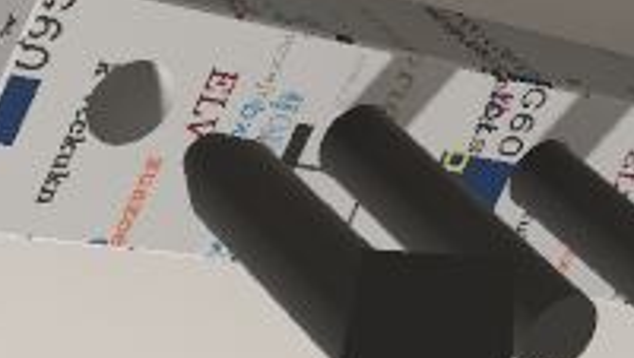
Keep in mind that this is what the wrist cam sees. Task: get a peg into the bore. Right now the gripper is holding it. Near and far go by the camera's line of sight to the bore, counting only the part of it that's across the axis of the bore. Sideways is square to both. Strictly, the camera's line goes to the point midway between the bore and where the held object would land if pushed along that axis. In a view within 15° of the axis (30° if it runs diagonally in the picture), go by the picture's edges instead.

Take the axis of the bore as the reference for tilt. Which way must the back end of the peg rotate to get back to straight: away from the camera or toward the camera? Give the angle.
Away from the camera, 2°
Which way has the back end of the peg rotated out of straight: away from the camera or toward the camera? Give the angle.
Toward the camera, 2°
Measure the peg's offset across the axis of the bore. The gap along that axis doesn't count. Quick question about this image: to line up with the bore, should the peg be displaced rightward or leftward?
It should be displaced leftward.
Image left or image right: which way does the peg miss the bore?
Image right
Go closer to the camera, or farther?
Closer.
